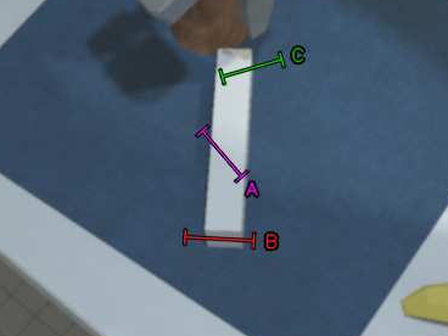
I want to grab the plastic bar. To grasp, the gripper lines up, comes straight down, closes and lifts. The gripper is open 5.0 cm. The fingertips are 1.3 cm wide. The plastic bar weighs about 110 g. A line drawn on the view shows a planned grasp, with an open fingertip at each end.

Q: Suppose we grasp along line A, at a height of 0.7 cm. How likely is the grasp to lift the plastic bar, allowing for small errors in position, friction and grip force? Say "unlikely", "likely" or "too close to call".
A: unlikely
